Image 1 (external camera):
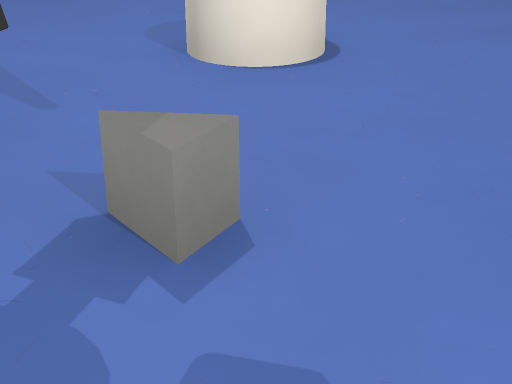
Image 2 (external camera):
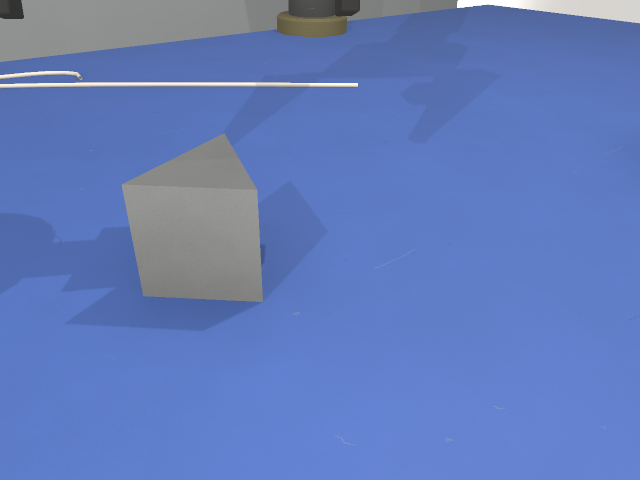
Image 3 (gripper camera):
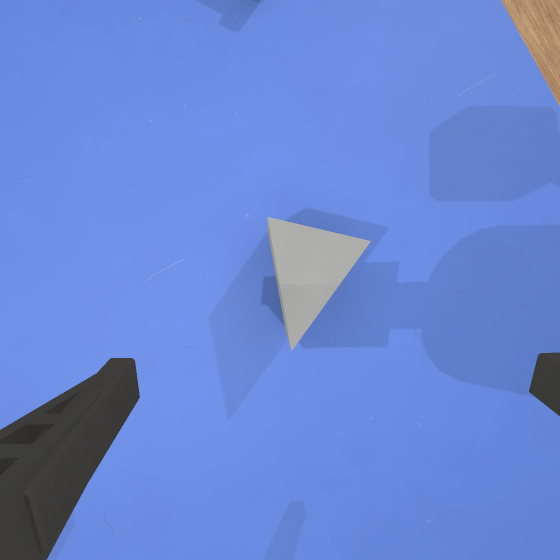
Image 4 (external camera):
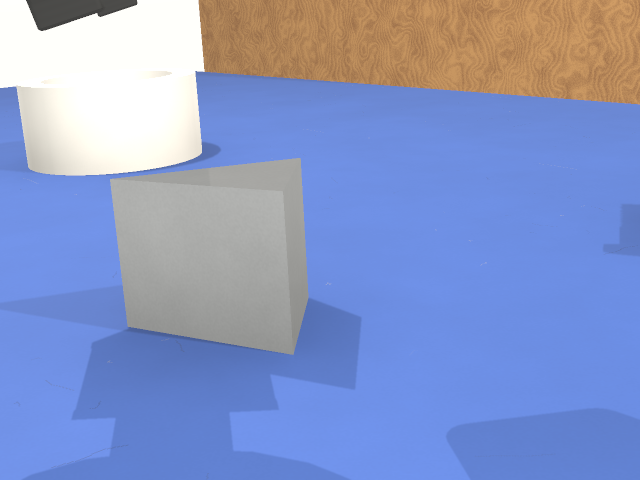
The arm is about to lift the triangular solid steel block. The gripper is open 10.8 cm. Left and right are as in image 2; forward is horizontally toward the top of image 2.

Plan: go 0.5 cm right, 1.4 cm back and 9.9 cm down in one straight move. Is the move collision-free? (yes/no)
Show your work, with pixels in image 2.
Path of the gripper's tip: [185, 15] to [217, 273]
Height above the table: 8.8 cm to -1.1 cm
After 8.8 cm, a finger hits the table at [64, 254].
Answer: no
